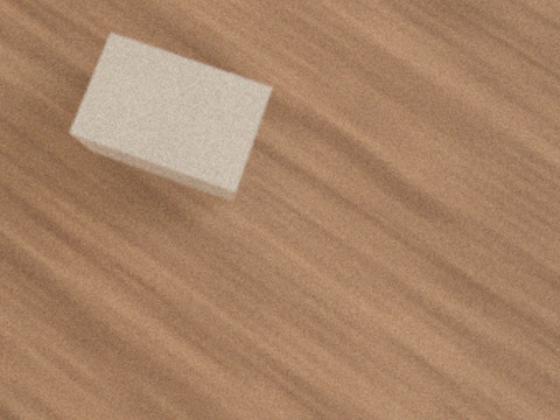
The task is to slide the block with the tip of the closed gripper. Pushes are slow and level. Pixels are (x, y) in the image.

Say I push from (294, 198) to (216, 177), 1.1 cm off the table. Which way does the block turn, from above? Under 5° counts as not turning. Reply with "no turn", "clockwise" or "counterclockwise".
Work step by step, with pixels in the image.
In the image, it goes mostly left.
The center of mass is at (175, 122).
The push's line passes below the center of mass.
Pushing left, below the center of mass, turns it clockwise.
Answer: clockwise
